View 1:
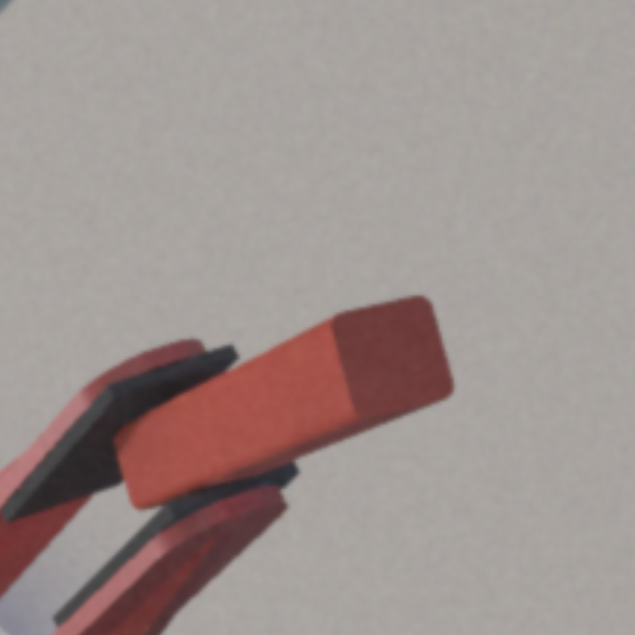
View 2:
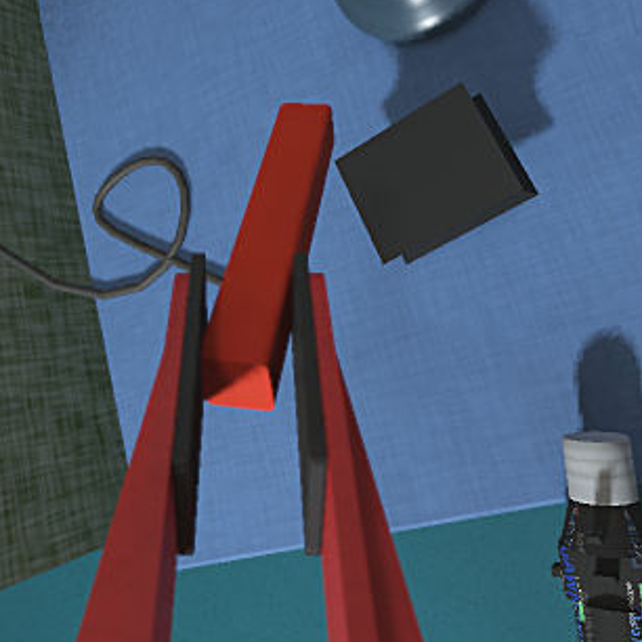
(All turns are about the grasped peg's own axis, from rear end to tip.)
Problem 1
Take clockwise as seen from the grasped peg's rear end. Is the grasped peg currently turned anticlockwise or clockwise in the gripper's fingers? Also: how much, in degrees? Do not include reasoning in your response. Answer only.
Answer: 8° anticlockwise
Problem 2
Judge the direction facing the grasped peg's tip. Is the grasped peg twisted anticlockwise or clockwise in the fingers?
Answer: clockwise
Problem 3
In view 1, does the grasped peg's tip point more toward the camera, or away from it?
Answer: toward
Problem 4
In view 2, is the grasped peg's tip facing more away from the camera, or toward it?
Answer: away
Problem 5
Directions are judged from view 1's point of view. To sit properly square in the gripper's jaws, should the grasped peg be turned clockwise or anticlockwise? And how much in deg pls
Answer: 8° anticlockwise
